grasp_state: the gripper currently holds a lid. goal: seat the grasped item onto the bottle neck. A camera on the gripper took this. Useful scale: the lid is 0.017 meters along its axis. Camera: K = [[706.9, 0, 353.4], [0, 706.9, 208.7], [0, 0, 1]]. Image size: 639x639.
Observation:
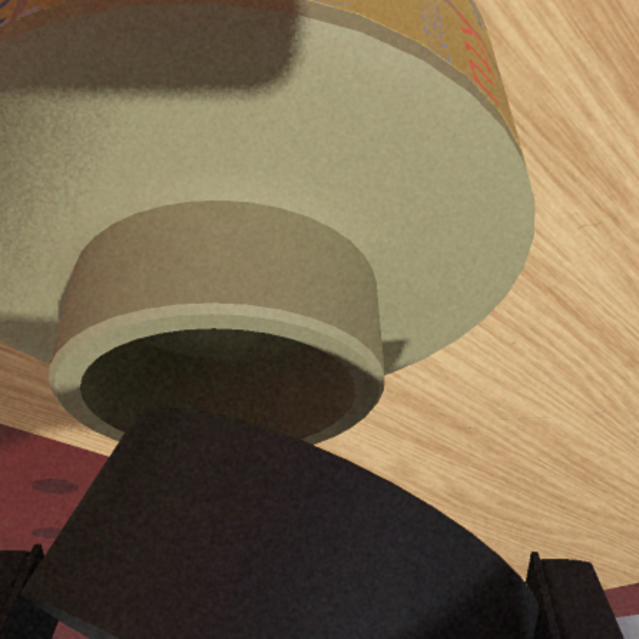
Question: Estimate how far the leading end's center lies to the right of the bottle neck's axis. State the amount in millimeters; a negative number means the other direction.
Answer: 11.7
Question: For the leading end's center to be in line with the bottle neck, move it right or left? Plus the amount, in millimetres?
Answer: left, 11.7 mm
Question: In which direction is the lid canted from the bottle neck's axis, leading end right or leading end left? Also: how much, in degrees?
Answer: right, 25.6°
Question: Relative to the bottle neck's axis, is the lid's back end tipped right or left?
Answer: left
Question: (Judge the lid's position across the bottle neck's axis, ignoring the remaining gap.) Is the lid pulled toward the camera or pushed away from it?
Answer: pulled
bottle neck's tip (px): (221, 398)
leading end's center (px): (322, 529)
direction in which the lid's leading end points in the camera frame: [0.39, -0.70, 0.60]
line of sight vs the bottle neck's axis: 64.7°
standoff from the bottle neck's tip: 16.9 mm
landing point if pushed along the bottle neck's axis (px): (318, 381)
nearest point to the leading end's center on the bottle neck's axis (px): (211, 544)
